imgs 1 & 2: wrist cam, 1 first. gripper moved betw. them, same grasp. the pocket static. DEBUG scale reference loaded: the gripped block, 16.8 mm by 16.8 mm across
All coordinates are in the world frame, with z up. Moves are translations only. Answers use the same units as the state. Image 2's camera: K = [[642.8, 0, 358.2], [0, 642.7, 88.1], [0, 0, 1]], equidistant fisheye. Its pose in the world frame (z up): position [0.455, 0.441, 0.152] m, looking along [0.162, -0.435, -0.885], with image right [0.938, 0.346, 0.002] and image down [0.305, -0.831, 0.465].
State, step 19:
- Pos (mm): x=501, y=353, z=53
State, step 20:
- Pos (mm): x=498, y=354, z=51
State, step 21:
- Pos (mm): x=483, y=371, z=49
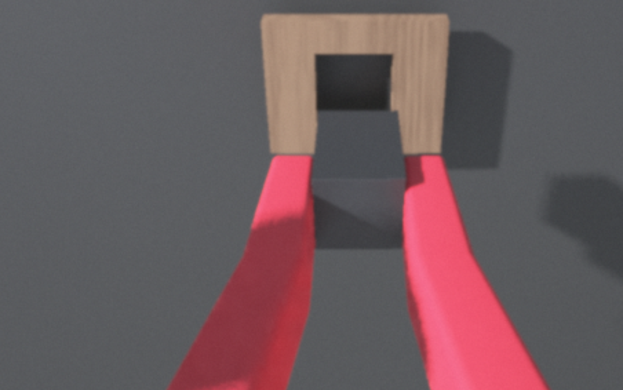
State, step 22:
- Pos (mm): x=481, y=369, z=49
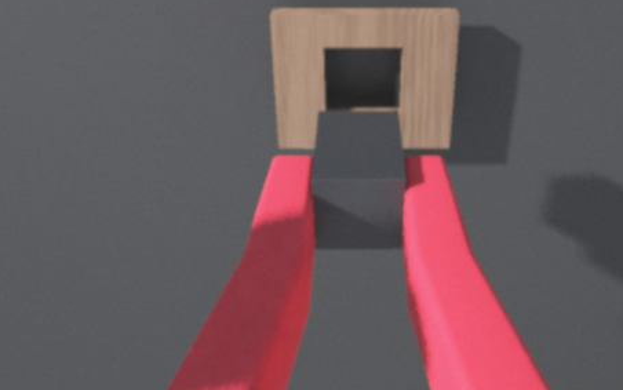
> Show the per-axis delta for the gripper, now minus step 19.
x=-20, y=16, z=-4
